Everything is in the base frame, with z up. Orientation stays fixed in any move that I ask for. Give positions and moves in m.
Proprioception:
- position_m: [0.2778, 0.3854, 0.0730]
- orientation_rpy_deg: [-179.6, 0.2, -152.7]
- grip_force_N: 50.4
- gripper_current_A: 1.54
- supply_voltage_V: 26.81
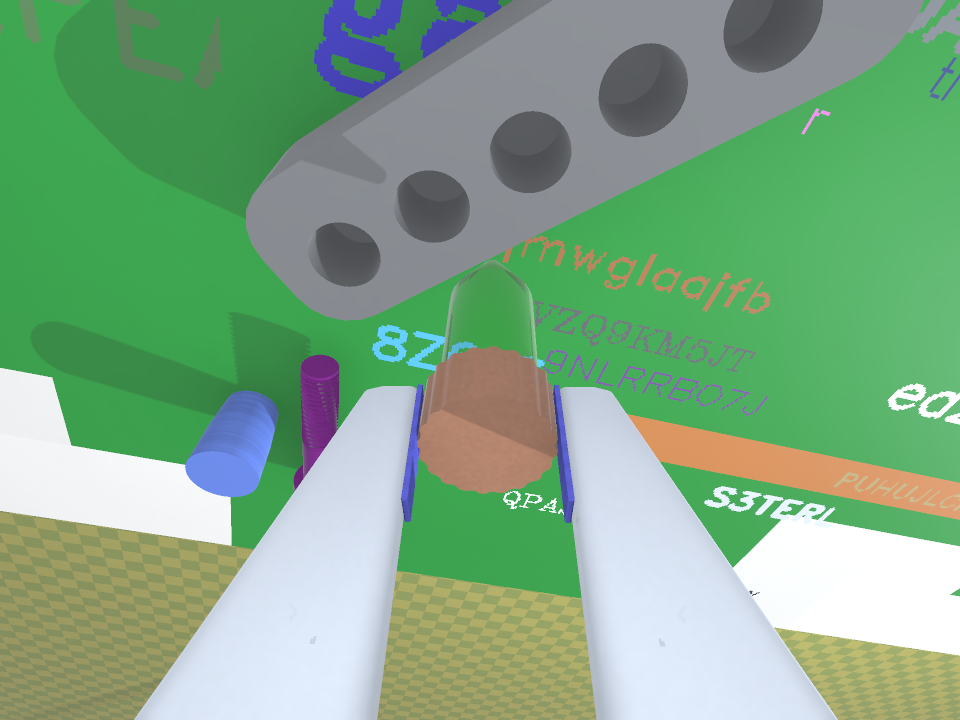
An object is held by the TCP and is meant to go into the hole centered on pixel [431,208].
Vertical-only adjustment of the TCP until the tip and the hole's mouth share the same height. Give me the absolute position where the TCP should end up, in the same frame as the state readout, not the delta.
[0.2778, 0.3854, 0.0612]

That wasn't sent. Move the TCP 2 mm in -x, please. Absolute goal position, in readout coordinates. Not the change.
[0.2758, 0.3854, 0.0730]
